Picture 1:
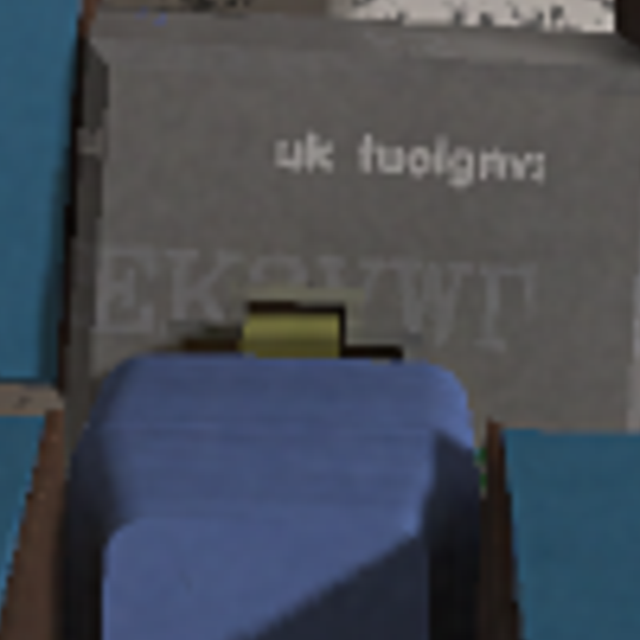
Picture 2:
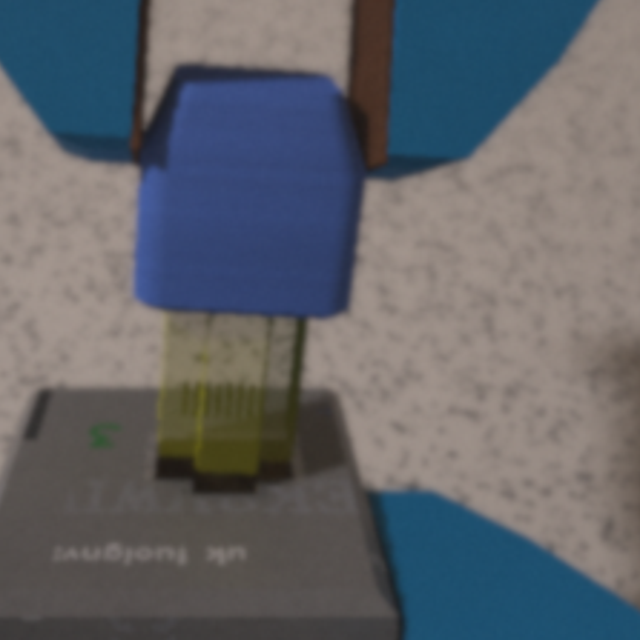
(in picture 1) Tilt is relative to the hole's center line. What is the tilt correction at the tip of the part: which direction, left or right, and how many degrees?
Left, 4°

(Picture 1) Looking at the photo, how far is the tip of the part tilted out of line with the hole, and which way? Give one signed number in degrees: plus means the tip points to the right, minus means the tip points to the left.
4°
